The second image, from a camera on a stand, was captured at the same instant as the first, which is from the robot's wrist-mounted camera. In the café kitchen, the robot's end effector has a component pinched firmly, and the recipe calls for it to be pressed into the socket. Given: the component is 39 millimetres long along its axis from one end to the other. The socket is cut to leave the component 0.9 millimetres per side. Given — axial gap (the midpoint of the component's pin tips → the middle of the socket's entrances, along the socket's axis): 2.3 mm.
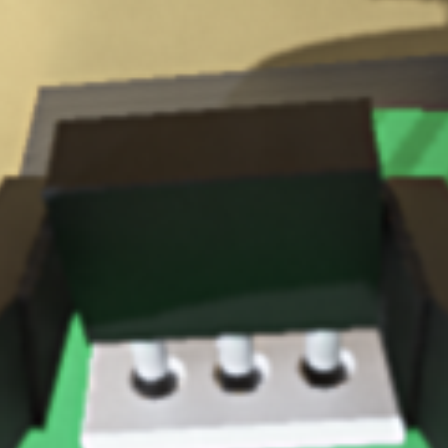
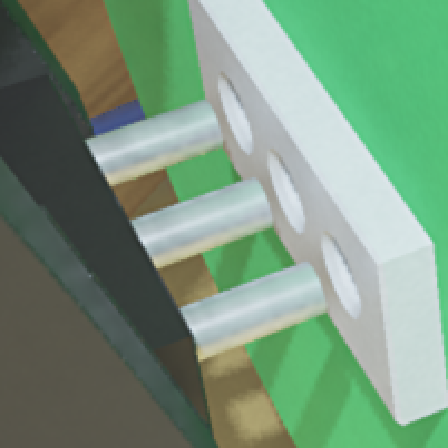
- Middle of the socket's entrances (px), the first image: [240, 372]
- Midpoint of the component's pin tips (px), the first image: [238, 360]
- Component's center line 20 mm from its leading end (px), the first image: [225, 260]
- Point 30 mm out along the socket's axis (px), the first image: [218, 217]
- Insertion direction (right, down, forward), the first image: [0.10, 0.70, 0.71]
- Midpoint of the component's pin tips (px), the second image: [262, 202]
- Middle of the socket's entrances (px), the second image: [286, 191]
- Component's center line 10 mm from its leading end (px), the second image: [154, 240]
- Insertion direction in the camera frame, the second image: [0.89, -0.33, 0.32]
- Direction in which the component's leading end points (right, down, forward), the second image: [0.89, -0.33, 0.31]
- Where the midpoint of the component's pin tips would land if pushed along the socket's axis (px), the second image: [286, 193]
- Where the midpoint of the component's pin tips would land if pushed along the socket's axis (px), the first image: [240, 371]
